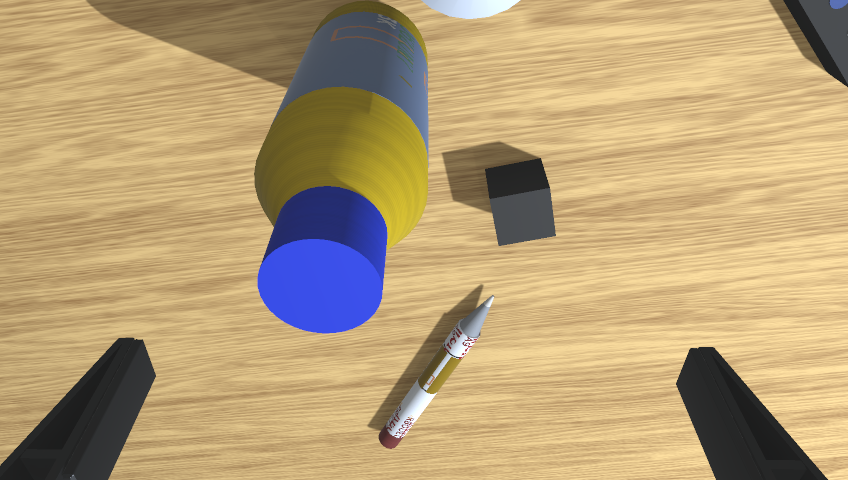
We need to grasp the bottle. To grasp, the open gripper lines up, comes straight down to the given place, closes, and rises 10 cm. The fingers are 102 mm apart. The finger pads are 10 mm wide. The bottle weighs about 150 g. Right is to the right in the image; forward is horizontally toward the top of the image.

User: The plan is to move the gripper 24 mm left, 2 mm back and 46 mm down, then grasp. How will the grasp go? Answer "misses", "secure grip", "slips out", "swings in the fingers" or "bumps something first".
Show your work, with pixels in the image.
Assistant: Open fingertips: [124, 226] and [526, 233]
Their height above the table: 119 mm
Way in: clear.
The fingers overlap it by 23 mm from their tips.
Width at the pads: 27 mm
Once gripped, the pads press on it head-on.
Weight: about 150 g
Center of mass: [354, 127], 0 mm horizontally from the middle of where it's gripped
The pads can hold that.
Answer: secure grip

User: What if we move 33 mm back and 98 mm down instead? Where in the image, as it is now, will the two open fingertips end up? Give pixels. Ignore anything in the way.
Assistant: [276, 213] and [565, 218]

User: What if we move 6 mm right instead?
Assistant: [184, 357] and [715, 365]

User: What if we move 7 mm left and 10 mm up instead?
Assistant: [89, 400] and [662, 409]

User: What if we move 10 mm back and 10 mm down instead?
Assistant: [180, 353] and [654, 361]

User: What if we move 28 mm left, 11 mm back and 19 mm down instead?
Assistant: [69, 326] and [518, 333]
